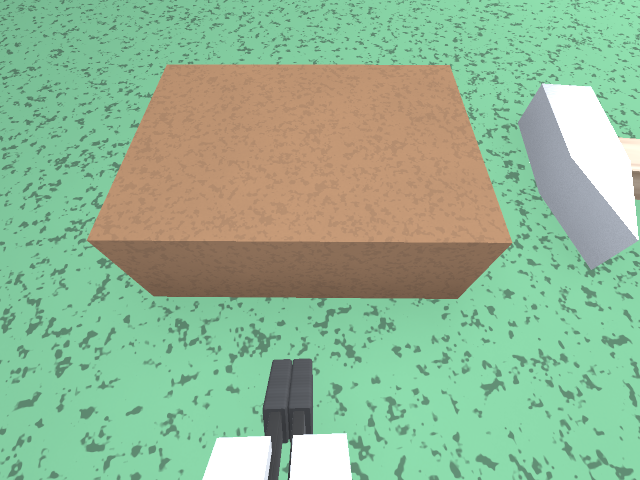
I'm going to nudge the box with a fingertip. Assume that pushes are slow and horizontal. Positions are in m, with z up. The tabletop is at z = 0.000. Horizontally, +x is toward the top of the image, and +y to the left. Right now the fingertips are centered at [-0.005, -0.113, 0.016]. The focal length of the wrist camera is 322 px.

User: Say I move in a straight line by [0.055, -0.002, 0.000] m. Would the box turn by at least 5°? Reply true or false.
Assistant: false
